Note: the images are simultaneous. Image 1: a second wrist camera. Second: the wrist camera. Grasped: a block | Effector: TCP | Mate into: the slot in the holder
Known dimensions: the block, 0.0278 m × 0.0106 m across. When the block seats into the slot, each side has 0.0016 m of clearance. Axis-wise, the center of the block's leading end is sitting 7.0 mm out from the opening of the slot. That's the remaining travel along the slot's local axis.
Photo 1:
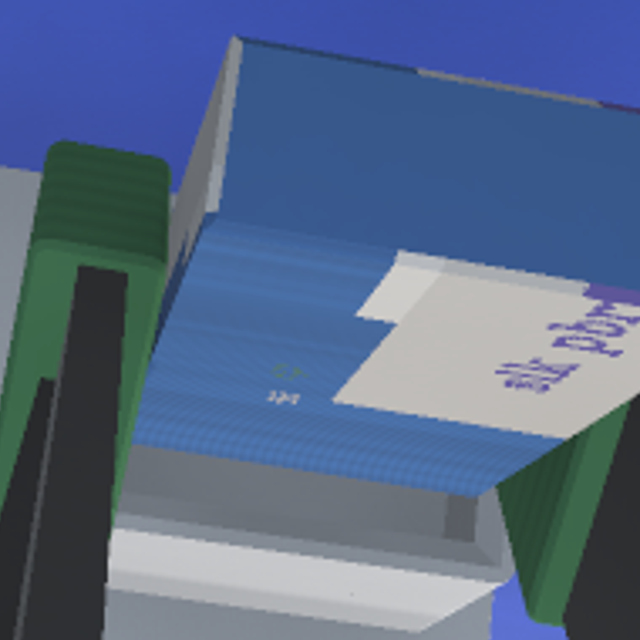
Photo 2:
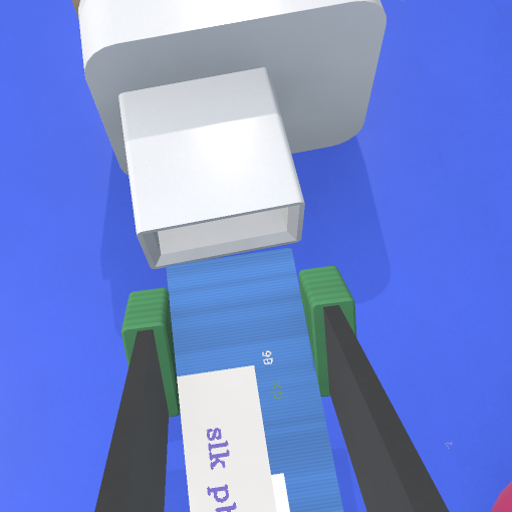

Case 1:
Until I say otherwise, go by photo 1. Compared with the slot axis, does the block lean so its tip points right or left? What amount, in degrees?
Left, 3°
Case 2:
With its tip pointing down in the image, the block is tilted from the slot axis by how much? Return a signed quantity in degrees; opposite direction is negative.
0
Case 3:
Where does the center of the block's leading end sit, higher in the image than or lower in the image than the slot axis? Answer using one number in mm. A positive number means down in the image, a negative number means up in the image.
-0.3
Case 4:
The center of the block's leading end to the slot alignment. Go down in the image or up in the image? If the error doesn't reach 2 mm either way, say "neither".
neither
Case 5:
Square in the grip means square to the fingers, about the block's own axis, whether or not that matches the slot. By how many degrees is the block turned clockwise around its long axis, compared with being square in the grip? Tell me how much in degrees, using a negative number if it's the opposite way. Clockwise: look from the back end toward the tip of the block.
0
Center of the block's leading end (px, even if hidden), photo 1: (306, 403)
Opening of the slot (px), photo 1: (297, 425)
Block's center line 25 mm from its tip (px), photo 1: (368, 326)
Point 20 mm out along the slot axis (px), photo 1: (329, 369)
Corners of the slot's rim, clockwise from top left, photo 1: (119, 313), (494, 370), (478, 539), (91, 482)
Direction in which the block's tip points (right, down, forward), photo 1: [-0.17, 0.35, 0.92]
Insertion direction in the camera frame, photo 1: [-0.12, 0.36, 0.92]
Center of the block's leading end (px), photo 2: (229, 265)
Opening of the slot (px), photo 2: (223, 237)
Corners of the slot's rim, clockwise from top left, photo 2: (152, 236), (290, 210), (288, 238), (162, 262)
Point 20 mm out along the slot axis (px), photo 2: (239, 318)
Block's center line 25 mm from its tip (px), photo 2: (245, 373)
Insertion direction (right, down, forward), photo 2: [-0.18, -0.88, 0.44]
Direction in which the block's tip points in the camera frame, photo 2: [-0.13, -0.89, 0.44]
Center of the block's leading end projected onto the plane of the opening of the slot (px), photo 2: (224, 237)
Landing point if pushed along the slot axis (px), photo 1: (296, 421)
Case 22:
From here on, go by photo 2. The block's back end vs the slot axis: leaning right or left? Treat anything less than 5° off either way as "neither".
neither
